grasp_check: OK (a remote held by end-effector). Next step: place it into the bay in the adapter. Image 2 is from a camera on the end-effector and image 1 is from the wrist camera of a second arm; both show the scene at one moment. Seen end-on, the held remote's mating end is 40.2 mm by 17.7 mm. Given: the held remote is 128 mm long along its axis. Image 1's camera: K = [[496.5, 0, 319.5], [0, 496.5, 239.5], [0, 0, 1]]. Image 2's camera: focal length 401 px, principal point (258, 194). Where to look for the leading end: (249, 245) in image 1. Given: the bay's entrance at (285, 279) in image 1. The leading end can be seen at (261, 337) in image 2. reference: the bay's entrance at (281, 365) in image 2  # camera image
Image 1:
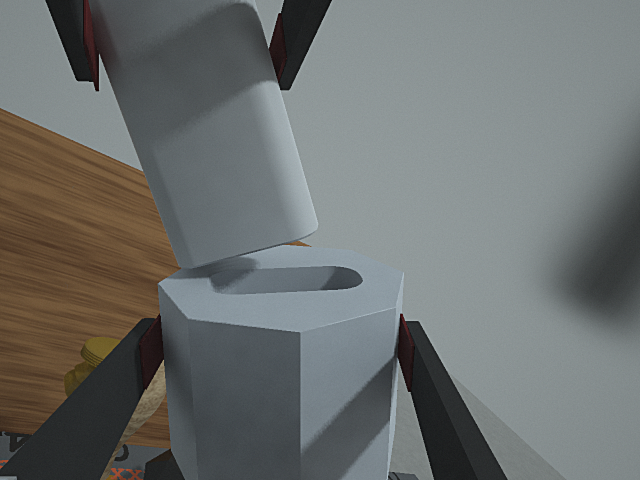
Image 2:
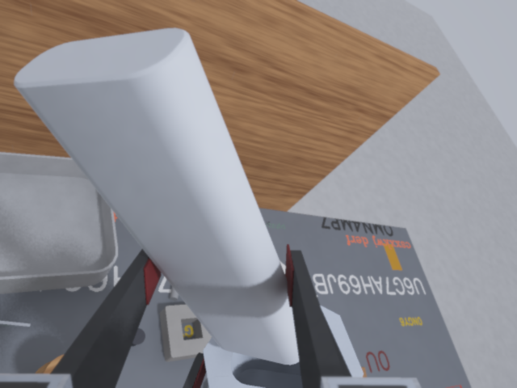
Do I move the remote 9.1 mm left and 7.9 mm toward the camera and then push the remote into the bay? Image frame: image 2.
Not yet. That move goes the wrong way. Swing the remote's tail end 15.8° right and 2.5° toward the camera, pivoting on its leading end. Roll it 10.1° counterclockwise, as seen from its tail end. Shift the remote 9.1 mm right and 7.9 mm toward the camera. Then guide it straight in.
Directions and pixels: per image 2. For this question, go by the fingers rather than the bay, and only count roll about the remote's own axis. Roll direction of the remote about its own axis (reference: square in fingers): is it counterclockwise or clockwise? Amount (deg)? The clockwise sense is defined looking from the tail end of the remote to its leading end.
18.6° clockwise
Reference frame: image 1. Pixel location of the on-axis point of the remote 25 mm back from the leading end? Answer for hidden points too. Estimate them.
(221, 159)
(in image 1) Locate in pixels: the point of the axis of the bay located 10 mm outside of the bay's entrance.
(285, 243)
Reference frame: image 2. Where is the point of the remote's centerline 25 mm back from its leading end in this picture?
(244, 308)
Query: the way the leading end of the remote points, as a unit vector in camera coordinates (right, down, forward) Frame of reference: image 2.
[0.26, 0.68, 0.69]
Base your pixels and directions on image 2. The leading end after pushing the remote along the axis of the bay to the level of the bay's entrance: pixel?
(261, 343)
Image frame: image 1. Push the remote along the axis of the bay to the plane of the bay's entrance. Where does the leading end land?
(250, 271)
